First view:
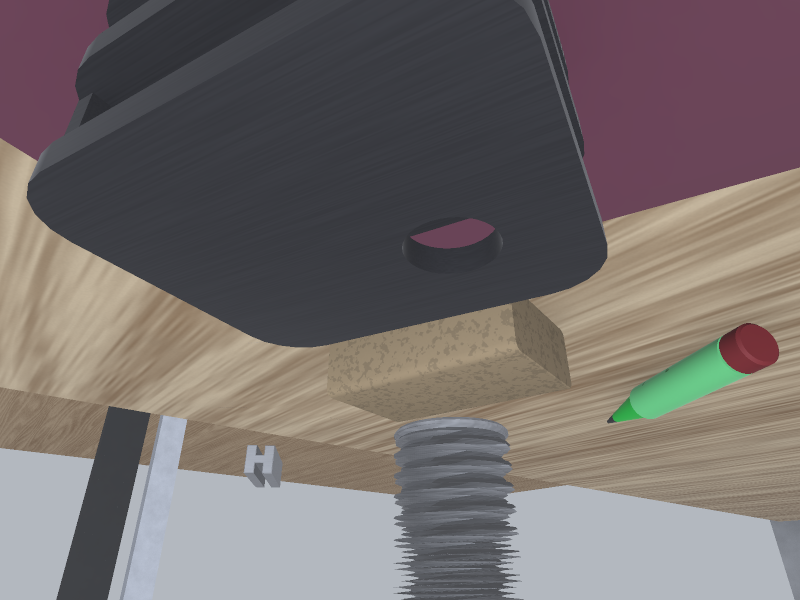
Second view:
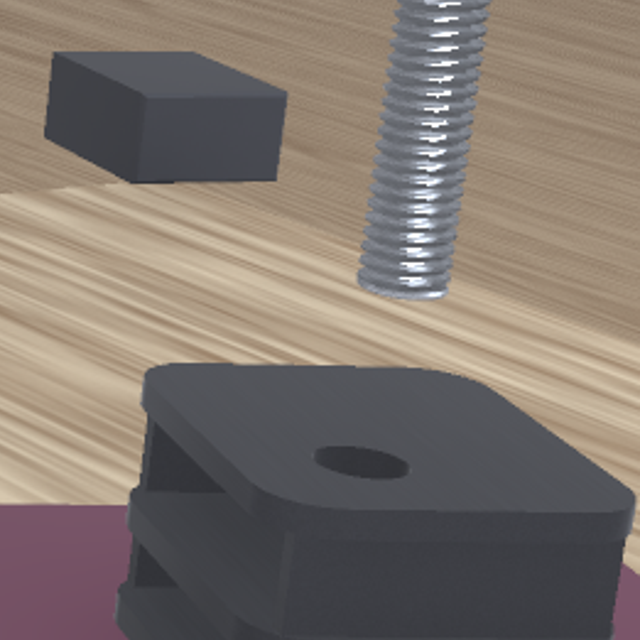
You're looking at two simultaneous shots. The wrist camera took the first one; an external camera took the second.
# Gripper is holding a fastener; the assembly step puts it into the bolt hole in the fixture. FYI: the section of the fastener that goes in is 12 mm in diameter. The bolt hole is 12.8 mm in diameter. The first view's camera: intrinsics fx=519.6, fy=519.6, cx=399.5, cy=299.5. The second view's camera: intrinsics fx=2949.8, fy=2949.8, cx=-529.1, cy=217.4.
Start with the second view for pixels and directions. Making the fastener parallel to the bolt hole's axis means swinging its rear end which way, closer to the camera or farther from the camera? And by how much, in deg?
0°

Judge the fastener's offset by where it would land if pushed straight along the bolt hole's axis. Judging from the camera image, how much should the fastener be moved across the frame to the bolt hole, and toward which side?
1.9 mm toward the left

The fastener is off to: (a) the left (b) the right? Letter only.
b

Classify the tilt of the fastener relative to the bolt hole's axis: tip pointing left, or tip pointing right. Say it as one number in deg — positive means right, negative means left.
0

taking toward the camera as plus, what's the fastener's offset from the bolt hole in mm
-1.3 mm
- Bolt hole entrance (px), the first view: (452, 247)
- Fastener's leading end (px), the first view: (450, 431)
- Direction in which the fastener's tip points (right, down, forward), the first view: [0.00, -0.88, 0.47]
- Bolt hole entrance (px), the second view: (361, 462)
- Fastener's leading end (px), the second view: (401, 288)
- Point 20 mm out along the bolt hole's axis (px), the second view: (381, 317)
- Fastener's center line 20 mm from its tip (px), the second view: (423, 139)
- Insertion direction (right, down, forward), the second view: [-0.06, 0.96, 0.26]
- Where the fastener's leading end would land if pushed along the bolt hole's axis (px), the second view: (376, 461)
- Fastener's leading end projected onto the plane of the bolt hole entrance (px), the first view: (441, 239)

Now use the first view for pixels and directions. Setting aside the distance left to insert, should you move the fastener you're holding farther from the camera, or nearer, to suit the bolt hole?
Farther

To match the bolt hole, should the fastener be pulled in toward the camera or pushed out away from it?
Pushed out
